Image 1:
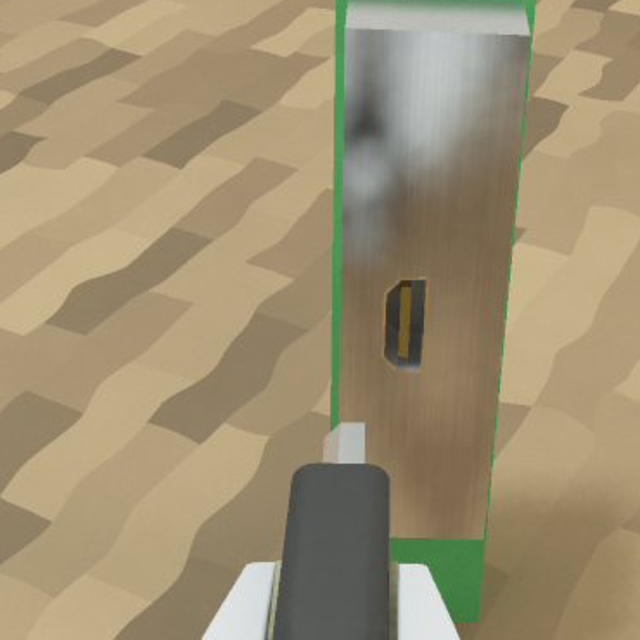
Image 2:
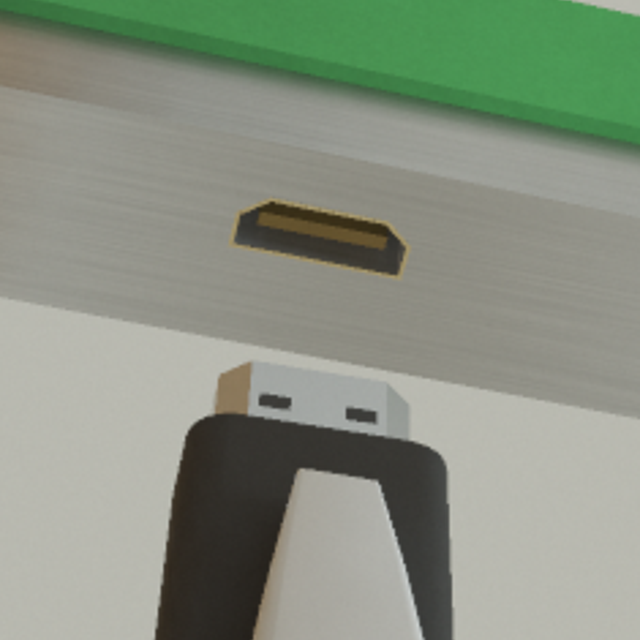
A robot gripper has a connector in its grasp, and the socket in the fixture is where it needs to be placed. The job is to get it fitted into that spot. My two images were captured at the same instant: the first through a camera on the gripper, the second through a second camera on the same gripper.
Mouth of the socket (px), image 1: (404, 326)
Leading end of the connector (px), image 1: (345, 470)
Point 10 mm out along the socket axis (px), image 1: (404, 371)
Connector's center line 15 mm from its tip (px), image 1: (338, 564)
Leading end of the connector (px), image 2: (313, 392)
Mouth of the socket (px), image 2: (322, 236)
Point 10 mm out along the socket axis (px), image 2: (317, 309)
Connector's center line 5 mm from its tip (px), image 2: (311, 439)
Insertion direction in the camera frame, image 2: [-0.02, -0.50, 0.86]
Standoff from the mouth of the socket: 28.0 mm
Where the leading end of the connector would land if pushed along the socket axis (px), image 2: (329, 172)
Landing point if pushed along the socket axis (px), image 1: (354, 330)
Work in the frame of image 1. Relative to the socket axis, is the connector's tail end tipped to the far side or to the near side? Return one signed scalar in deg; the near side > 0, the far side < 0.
1.0
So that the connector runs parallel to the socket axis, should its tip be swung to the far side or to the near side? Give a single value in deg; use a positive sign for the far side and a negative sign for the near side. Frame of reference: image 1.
-1.0
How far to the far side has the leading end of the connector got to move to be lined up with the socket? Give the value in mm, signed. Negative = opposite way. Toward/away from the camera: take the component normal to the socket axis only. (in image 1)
-0.9
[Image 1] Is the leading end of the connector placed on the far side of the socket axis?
Yes
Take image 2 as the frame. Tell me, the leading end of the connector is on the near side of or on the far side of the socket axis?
Near side
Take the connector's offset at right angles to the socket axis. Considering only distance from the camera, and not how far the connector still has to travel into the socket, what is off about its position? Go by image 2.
It is too close to the camera
